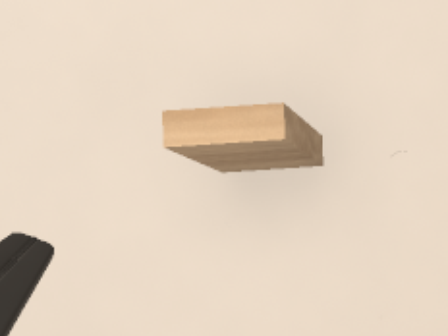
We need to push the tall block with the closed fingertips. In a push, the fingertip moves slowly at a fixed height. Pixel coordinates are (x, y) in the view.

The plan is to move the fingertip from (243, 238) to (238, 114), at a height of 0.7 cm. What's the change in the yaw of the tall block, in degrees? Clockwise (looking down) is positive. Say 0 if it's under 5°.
57
